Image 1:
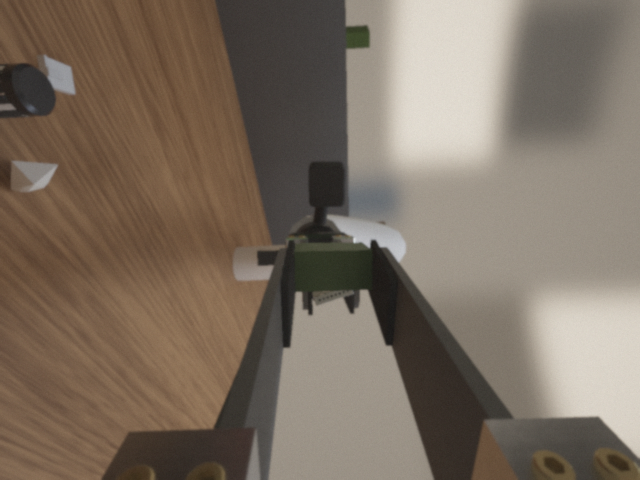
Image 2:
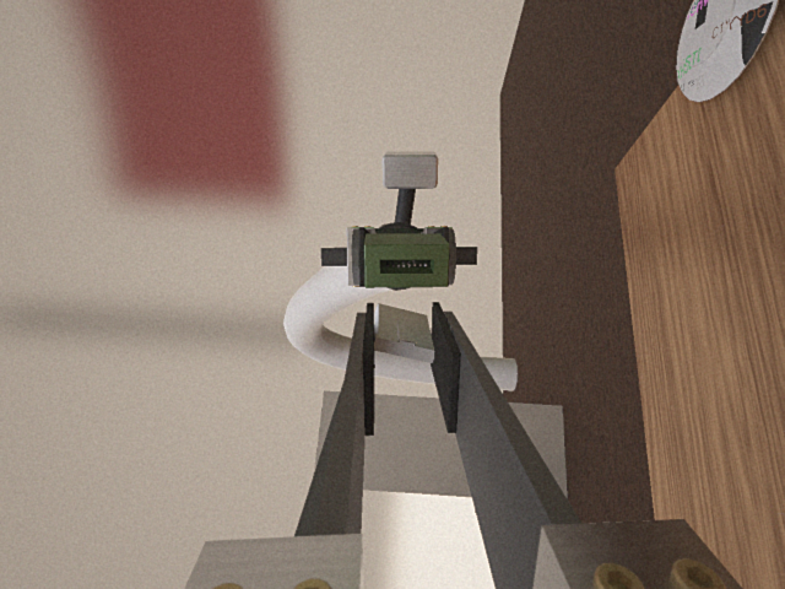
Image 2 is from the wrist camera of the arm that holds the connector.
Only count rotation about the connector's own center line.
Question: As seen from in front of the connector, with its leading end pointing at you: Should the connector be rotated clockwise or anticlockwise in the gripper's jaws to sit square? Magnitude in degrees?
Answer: clockwise, 16 degrees
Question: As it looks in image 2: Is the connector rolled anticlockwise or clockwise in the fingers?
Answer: clockwise
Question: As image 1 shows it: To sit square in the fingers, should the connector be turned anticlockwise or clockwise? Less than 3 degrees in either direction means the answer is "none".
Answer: clockwise
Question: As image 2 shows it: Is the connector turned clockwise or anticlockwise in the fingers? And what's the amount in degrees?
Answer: clockwise, 16 degrees
